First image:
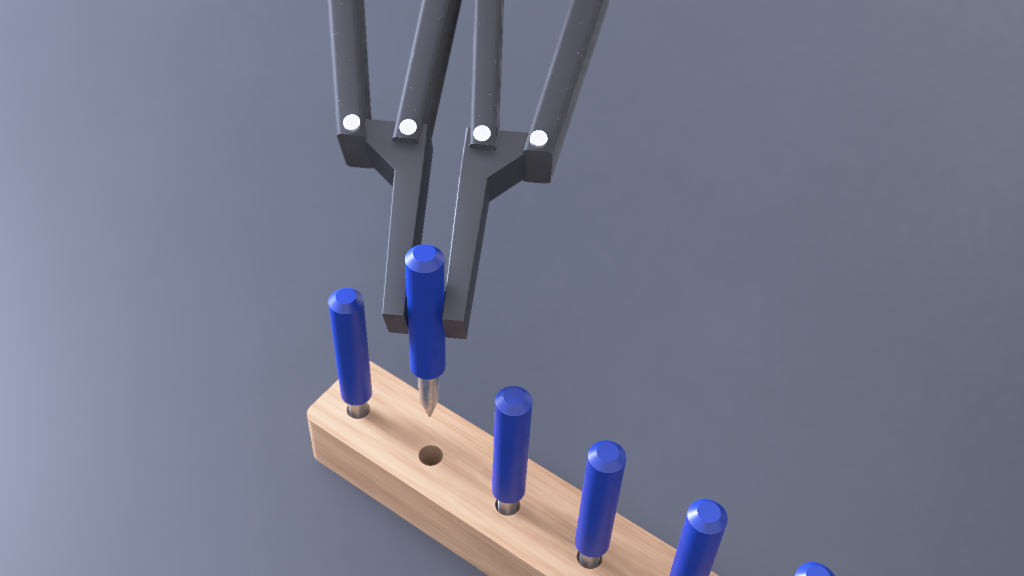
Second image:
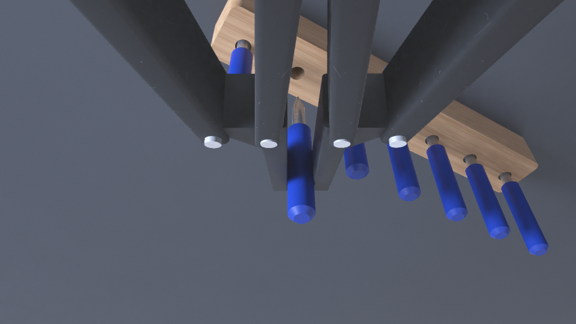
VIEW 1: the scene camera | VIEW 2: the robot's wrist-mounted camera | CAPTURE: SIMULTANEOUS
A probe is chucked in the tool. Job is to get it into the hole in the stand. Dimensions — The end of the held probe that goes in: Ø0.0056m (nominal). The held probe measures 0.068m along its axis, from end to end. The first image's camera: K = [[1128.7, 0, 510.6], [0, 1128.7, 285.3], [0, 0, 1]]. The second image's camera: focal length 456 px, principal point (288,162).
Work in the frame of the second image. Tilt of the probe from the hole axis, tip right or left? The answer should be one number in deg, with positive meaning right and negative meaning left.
0
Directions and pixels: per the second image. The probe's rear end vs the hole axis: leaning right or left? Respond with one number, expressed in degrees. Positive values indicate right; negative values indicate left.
0
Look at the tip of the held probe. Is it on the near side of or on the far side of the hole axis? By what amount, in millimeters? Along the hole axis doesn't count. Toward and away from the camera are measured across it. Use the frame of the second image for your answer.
0.6 mm to the near side
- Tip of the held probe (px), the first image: (429,415)
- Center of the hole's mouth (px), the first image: (430,455)
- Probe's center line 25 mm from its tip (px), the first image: (427,361)
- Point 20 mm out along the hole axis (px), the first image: (429,416)
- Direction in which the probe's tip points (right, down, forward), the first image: [-0.03, 0.67, 0.74]
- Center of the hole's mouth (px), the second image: (297,73)
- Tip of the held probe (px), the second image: (297,97)
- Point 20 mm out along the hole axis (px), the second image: (297,99)
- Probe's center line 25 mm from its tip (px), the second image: (299,134)
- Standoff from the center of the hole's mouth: 19.6 mm
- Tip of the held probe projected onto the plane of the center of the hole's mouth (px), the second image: (297,72)
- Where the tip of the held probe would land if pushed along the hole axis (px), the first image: (431,453)
